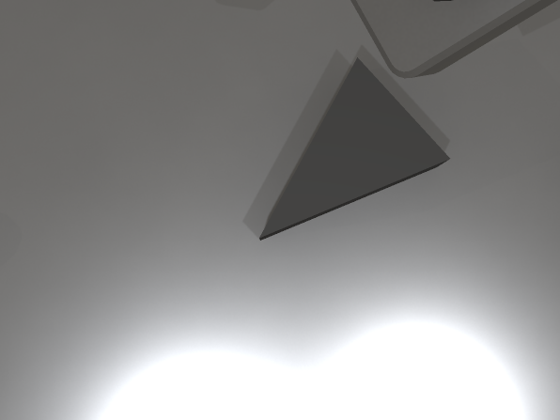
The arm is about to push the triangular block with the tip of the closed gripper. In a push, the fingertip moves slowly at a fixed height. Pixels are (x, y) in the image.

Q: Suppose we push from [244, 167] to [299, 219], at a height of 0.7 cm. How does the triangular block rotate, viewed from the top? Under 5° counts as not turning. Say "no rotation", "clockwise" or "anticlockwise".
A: anticlockwise
